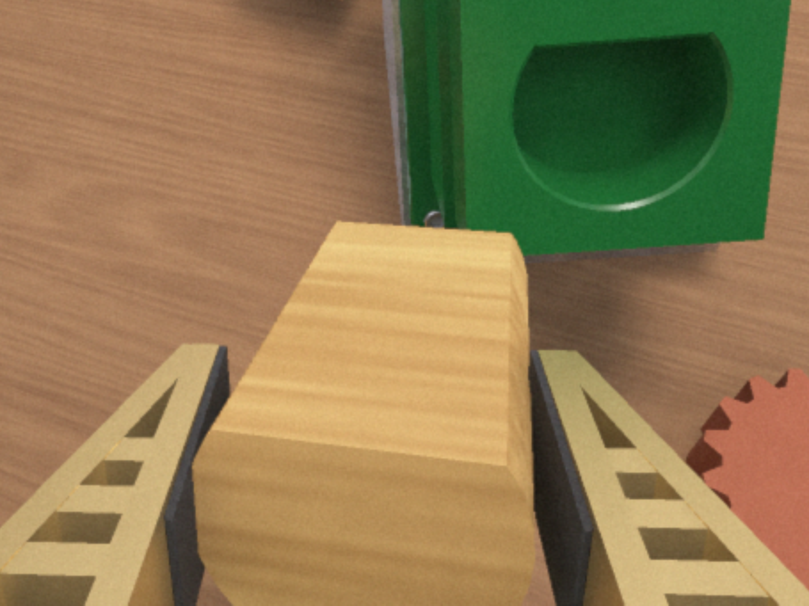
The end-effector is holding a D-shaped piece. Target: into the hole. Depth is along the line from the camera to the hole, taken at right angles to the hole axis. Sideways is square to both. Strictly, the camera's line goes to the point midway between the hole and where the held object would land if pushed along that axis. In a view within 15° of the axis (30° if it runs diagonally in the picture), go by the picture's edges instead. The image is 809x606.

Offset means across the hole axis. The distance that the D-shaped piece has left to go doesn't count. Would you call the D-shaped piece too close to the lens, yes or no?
No
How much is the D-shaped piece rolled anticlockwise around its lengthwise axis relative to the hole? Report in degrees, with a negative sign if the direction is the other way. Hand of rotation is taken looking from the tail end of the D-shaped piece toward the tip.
-4
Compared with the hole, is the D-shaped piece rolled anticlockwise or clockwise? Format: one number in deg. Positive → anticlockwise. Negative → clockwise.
-4
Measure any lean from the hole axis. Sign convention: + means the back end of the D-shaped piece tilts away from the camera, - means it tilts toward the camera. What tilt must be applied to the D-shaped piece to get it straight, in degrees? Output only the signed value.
+8
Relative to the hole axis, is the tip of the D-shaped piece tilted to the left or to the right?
Right
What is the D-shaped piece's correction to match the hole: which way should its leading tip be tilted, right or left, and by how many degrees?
Left, 8 degrees
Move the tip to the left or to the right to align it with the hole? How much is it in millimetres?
37.4 mm right
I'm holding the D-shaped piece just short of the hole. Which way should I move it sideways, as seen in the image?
Right.
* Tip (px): (420, 282)
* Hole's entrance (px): (620, 108)
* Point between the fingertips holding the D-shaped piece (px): (376, 400)
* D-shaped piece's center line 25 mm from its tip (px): (395, 375)
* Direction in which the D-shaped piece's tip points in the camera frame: [0.20, -0.30, 0.93]
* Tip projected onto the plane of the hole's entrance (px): (411, 226)
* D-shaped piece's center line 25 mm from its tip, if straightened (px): (438, 388)
